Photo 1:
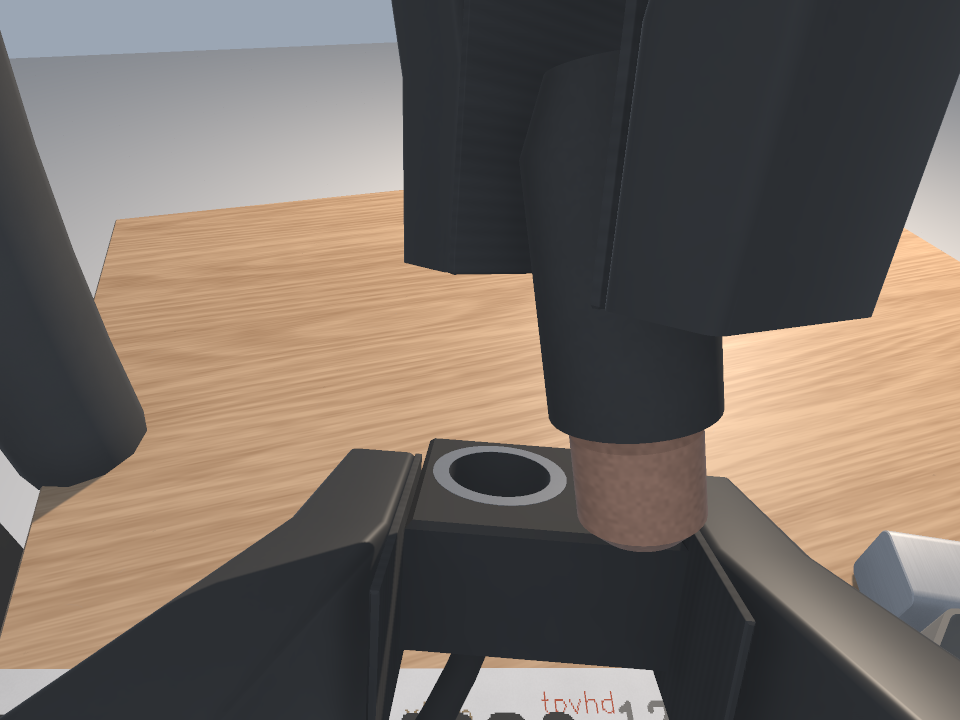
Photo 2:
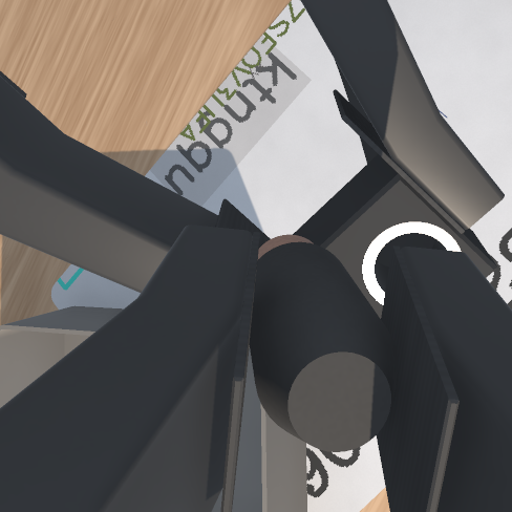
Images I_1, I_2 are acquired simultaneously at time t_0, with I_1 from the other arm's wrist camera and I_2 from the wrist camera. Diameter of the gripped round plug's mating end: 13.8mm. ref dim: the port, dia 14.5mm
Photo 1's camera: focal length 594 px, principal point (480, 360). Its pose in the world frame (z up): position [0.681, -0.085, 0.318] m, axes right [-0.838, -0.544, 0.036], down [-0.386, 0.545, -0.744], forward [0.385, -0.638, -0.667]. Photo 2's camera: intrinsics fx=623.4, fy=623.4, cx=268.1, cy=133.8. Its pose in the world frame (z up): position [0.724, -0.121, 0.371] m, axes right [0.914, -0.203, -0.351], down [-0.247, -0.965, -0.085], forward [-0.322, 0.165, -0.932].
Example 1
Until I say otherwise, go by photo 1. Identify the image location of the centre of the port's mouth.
(499, 472)
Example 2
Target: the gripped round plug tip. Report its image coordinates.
(641, 526)
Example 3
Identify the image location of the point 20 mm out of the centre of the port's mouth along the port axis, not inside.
(511, 335)
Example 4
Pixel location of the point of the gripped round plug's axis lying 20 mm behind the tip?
(629, 353)
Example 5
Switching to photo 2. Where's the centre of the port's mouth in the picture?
(412, 268)
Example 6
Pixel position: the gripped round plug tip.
(286, 268)
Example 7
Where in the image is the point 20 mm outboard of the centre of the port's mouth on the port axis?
(436, 327)
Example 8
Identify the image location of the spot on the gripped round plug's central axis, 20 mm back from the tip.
(302, 309)
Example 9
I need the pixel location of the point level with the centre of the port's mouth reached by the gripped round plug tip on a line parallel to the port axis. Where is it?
(286, 259)
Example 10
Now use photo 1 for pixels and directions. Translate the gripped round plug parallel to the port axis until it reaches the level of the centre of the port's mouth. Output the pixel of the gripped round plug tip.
(637, 553)
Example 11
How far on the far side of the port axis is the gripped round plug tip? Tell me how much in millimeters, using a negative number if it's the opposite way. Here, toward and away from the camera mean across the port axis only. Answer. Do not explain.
-15.5
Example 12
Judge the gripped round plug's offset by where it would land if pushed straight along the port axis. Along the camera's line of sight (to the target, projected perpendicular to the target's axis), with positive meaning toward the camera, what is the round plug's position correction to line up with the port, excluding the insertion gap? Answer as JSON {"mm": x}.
{"mm": -15.5}
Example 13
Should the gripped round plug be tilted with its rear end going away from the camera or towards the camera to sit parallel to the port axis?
away
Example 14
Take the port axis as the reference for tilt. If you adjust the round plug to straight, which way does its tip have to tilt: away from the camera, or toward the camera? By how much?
Toward the camera, 3 degrees
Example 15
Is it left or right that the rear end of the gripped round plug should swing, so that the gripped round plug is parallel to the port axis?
right
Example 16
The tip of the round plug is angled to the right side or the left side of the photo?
It is angled to the right side.
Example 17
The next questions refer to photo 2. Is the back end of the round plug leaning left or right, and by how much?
Right, 9°
